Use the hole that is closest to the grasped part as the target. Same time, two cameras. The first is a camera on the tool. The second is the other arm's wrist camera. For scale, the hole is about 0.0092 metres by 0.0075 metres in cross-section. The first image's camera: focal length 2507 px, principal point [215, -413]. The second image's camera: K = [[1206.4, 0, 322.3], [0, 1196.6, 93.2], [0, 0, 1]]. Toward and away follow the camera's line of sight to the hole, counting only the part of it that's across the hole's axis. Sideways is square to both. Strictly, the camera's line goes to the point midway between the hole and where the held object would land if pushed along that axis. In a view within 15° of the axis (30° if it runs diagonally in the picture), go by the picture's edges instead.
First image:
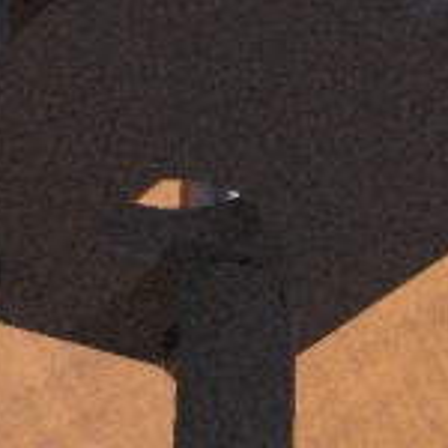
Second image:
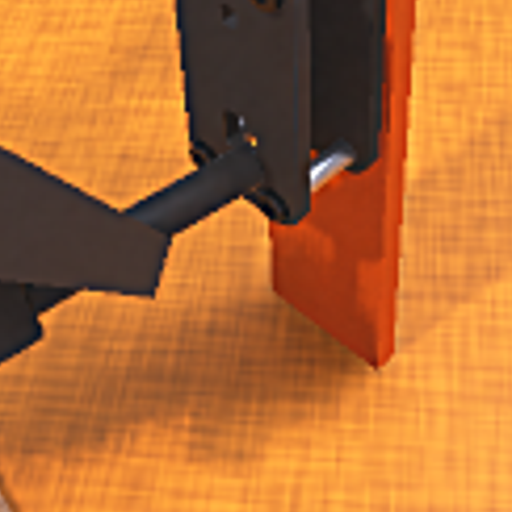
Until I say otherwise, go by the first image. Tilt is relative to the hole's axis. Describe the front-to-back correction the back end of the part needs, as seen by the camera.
Leaning away from the camera
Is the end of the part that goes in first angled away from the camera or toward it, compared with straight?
away
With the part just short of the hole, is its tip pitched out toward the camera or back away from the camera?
Back away from the camera
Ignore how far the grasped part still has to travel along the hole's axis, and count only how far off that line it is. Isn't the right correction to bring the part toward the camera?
Yes
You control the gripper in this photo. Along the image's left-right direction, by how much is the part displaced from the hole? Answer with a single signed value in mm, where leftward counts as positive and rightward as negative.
-3 mm
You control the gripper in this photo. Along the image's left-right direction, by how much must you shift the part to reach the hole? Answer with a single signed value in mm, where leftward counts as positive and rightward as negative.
+3 mm
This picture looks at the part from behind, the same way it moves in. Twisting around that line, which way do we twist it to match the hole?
Clockwise.
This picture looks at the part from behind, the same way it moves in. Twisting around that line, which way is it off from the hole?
Counterclockwise.
